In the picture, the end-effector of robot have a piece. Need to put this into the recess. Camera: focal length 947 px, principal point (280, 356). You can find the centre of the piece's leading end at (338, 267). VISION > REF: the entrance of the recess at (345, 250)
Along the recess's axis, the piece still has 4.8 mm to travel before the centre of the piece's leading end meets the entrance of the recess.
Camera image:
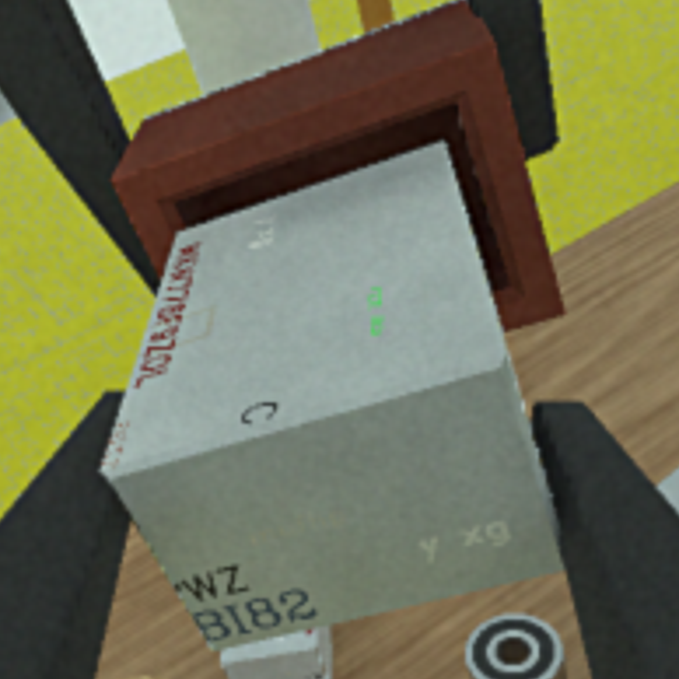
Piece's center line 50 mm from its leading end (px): (340, 450)
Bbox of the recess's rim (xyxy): [171, 105, 512, 371]
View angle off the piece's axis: 27 degrees
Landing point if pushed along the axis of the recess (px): (338, 255)
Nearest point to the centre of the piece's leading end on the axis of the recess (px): (345, 263)

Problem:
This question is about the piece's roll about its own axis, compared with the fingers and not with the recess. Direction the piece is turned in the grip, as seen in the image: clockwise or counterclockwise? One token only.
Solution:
counterclockwise

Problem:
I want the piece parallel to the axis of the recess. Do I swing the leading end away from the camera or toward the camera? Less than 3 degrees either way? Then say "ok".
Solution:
ok

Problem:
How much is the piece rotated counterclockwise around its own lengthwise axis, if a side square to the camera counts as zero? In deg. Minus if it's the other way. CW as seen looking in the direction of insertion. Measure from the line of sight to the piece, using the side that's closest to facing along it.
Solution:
19

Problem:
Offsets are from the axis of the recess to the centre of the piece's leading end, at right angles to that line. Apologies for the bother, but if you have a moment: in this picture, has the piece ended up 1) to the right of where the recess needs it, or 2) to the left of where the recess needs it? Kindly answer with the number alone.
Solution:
2

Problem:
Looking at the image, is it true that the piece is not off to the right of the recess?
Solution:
Yes

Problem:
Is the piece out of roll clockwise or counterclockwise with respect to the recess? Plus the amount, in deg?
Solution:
0 degrees
